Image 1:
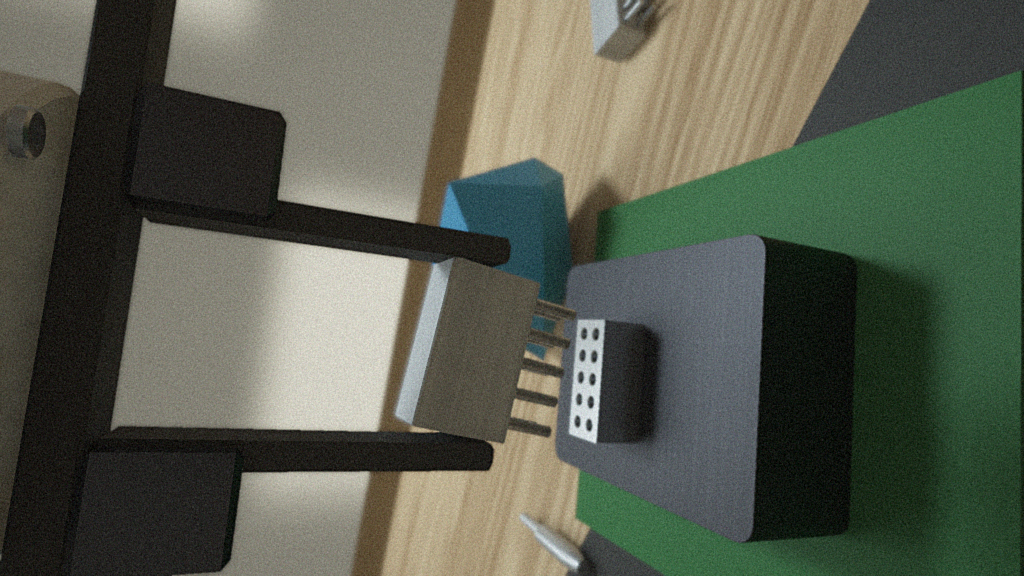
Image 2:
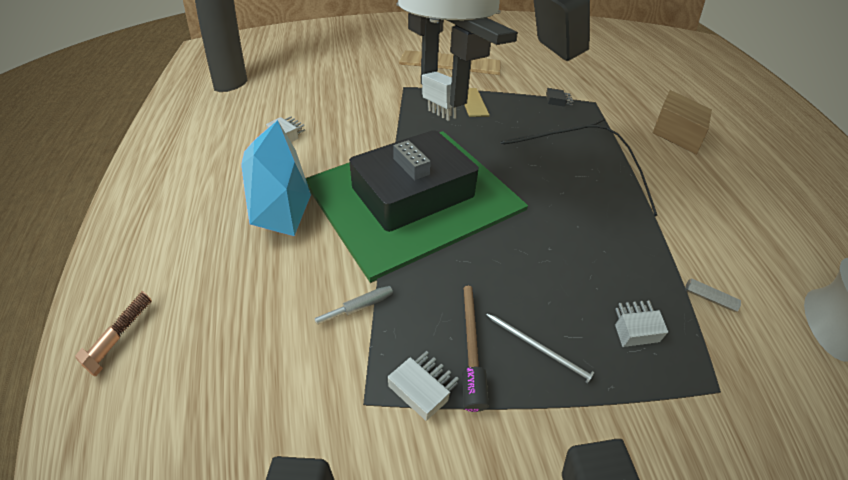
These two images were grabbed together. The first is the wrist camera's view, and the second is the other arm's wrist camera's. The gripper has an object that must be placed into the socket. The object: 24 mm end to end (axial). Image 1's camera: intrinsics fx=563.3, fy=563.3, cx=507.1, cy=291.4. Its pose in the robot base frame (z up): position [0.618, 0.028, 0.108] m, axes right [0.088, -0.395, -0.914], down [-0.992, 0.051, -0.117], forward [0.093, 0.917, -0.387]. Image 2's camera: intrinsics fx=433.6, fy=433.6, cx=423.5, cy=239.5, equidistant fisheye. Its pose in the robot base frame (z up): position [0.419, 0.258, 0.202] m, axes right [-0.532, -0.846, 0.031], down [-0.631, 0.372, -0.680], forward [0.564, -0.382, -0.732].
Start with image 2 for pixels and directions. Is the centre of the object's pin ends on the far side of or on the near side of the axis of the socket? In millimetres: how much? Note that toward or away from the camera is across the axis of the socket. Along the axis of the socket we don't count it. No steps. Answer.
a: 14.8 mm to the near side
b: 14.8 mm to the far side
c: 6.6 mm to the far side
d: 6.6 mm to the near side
b
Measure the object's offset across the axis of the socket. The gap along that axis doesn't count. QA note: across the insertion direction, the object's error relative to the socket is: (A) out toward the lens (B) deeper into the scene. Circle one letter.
B
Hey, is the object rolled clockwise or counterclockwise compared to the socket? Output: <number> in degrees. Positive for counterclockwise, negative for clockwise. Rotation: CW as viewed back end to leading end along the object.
1
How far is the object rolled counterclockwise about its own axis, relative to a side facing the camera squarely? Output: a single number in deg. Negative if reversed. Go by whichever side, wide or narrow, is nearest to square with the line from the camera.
35
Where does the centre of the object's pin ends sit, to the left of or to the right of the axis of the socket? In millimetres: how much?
18.4 mm right
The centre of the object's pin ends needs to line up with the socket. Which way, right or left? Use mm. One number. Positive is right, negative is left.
-18.4
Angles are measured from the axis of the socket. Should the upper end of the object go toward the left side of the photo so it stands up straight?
No
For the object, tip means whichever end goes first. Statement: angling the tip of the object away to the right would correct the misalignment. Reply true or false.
false
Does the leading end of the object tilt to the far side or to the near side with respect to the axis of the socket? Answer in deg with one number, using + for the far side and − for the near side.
-8
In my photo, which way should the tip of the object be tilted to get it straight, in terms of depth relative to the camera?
Away from the camera
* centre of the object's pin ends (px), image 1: (554, 371)
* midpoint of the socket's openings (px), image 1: (586, 378)
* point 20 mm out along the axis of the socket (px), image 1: (506, 373)
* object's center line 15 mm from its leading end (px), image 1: (477, 352)
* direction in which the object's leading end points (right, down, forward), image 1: [0.88, 0.27, 0.38]
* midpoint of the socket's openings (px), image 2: (411, 152)
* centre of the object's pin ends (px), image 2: (442, 114)
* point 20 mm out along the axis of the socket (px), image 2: (411, 126)
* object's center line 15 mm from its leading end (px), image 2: (441, 92)
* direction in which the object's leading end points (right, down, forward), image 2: [0.04, 0.78, 0.63]
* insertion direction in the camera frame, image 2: [-0.03, 0.68, 0.73]
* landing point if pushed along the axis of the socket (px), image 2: (440, 141)
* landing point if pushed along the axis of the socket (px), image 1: (651, 378)
